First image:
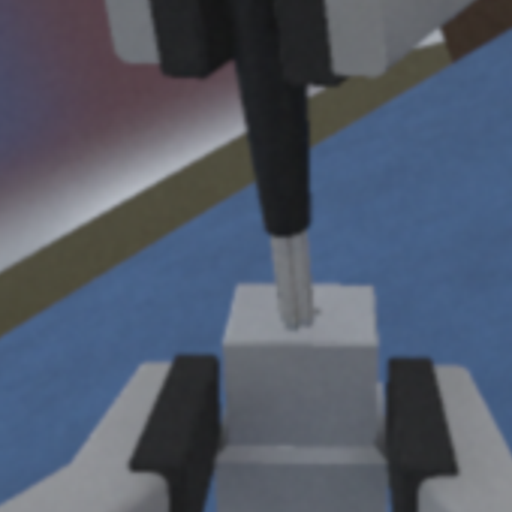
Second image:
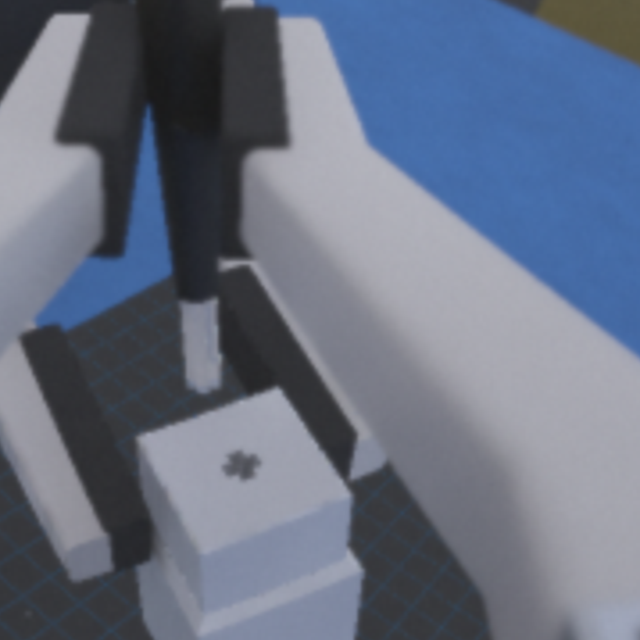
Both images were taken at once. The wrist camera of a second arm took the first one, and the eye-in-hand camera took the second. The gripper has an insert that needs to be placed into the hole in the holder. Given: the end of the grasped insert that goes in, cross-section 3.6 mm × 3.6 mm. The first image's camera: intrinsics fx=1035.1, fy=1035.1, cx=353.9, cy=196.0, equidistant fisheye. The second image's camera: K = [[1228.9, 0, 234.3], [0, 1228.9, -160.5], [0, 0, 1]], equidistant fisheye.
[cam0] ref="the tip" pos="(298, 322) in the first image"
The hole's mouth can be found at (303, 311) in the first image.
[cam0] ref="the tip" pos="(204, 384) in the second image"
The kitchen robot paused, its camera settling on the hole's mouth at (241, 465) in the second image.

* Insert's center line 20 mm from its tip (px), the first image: (281, 160)
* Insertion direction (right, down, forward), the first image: [-0.01, 0.95, 0.30]
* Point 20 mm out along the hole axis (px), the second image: (239, 345)
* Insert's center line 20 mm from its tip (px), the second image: (193, 230)
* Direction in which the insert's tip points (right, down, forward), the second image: [0.04, 0.98, 0.19]
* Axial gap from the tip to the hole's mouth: 3 mm
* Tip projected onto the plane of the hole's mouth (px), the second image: (204, 401)
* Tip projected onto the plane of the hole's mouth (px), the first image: (298, 347)

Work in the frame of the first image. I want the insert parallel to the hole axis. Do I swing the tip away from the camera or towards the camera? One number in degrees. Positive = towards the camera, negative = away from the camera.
13

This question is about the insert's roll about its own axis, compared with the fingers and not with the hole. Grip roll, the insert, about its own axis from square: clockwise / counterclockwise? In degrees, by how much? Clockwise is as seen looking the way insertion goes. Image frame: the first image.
Can't tell exactly from this view: probably between 12 degrees clockwise and 19 degrees counterclockwise. I'd look again from closer, or from another side.

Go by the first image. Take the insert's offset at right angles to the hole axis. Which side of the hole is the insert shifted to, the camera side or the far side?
The camera side, 10 mm.

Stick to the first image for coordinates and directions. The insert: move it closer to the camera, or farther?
Farther

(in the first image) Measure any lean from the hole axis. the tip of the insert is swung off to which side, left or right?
right

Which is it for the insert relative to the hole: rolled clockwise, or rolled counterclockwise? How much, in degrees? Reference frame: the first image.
Unclear from this view: probably between 32 degrees clockwise and 2 degrees clockwise. I'd look again from closer, or from another side.

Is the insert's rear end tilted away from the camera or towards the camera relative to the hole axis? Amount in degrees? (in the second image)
14 degrees away

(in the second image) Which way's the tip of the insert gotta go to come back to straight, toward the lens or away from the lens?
Away
